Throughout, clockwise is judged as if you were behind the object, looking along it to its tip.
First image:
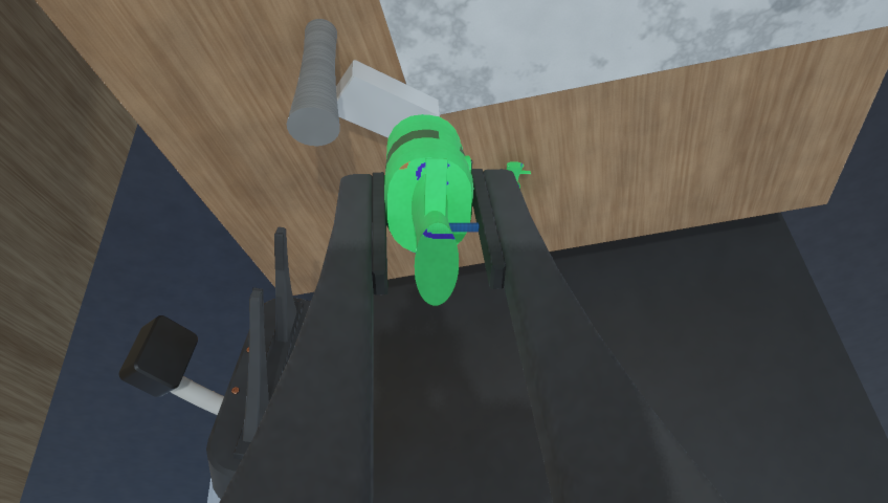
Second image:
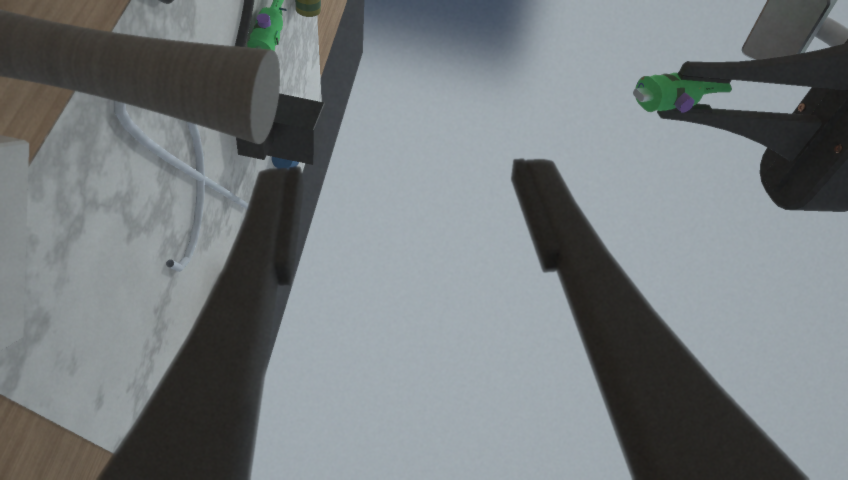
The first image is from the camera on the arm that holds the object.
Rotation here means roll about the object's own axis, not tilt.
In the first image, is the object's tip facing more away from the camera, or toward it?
away
